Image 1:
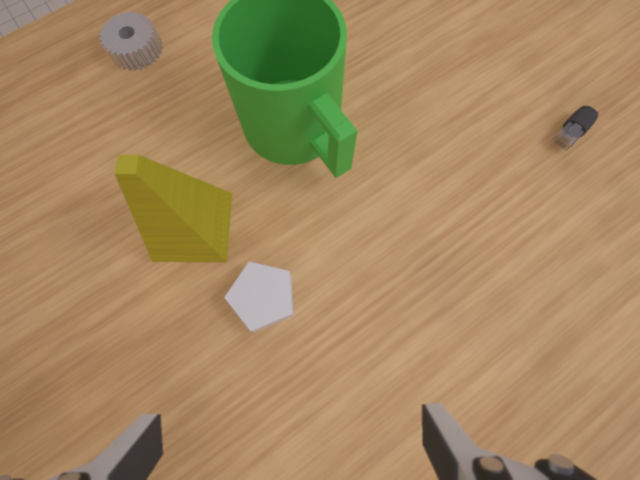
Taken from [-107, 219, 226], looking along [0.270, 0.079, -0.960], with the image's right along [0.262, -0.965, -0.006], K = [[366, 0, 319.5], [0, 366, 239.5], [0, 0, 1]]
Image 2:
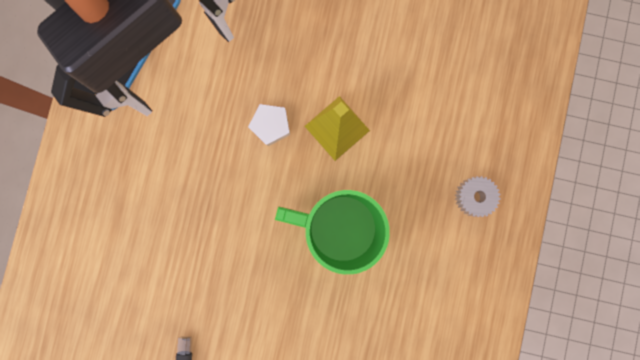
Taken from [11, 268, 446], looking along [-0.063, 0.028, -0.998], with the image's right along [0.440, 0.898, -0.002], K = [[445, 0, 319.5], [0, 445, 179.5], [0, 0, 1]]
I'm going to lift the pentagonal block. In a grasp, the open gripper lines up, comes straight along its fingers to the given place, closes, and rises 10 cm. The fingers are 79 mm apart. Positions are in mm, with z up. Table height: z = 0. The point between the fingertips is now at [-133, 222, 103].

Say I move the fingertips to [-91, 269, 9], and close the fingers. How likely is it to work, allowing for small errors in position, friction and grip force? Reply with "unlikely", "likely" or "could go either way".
likely

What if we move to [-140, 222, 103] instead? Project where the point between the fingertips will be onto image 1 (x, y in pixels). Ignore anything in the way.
[285, 455]

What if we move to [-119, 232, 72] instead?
[283, 368]
